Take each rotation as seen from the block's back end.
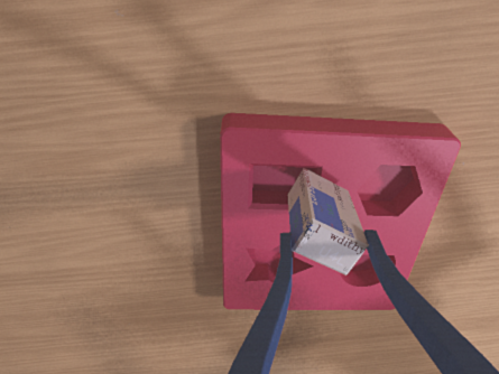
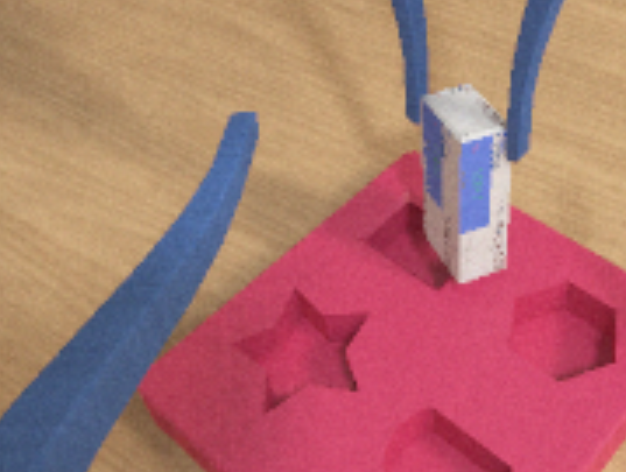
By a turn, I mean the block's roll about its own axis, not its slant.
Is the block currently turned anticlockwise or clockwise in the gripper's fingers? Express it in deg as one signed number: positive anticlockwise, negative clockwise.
-29.9
